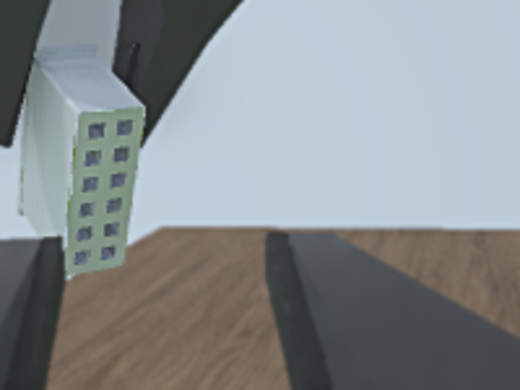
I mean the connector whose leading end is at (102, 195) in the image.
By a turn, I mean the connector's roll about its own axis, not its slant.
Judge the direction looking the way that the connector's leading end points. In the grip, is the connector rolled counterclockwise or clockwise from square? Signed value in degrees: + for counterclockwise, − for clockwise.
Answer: -20

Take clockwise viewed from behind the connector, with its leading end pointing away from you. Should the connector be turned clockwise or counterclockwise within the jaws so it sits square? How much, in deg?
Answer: 20° counterclockwise

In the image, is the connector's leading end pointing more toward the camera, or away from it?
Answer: Toward
